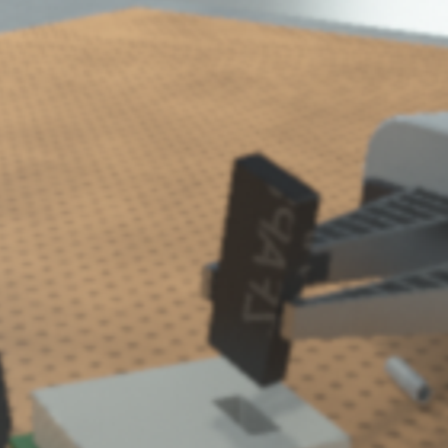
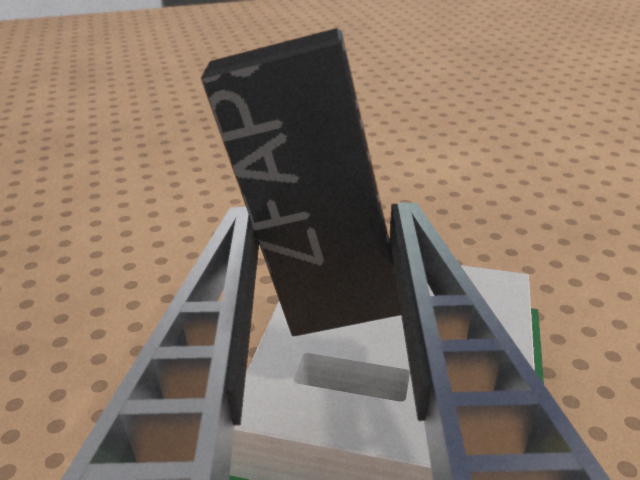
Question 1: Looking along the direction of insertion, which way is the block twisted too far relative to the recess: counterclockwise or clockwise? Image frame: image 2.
counterclockwise
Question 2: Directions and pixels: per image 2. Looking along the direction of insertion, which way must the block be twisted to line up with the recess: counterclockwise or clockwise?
clockwise
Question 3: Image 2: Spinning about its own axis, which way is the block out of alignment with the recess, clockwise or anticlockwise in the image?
It's out anticlockwise.
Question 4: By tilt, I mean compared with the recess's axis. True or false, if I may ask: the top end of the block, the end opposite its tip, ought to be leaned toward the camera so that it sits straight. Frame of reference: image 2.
True
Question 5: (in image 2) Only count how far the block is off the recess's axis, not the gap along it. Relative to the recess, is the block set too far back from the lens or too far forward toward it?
Too far back from the lens, 1.5 mm.
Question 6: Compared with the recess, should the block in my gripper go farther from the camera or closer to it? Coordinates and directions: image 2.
It should go closer to the camera.
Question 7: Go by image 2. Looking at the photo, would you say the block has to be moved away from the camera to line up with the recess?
No
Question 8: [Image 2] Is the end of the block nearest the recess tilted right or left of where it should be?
right
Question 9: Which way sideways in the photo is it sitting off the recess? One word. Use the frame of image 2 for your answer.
left
